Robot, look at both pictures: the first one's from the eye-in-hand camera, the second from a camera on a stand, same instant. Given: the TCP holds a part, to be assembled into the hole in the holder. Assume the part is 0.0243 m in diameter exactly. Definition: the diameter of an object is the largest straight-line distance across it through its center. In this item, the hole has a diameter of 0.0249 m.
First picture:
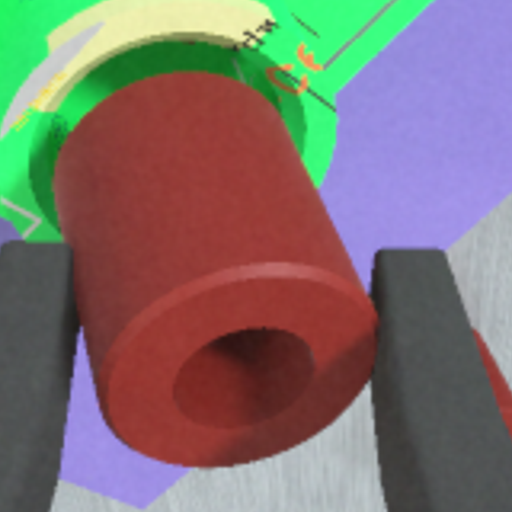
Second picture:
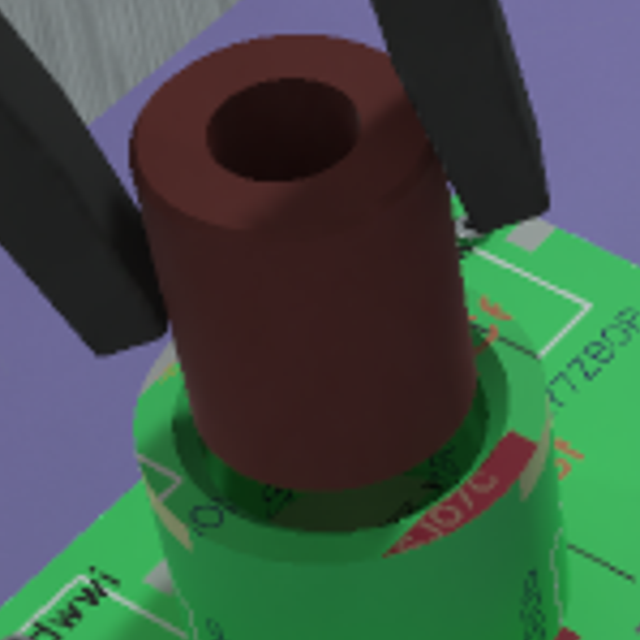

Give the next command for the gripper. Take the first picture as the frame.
It's lined up and straight, so slide it straight in.
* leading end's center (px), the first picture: [174, 175]
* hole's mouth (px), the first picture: [170, 155]
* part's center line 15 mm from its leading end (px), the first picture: [208, 275]
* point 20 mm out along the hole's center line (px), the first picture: [215, 287]
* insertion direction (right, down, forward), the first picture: [-0.26, -0.66, 0.70]
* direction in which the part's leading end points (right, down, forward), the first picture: [-0.26, -0.66, 0.70]
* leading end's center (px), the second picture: [334, 385]
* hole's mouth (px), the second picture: [341, 408]
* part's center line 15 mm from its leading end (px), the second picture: [308, 253]
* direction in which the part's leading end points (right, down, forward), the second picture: [0.01, 0.60, 0.80]
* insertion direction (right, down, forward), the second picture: [0.01, 0.60, 0.80]
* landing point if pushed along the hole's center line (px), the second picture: [339, 410]
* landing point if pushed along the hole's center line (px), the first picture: [167, 157]
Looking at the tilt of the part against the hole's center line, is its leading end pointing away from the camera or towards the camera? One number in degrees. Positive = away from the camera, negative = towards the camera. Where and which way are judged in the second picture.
0
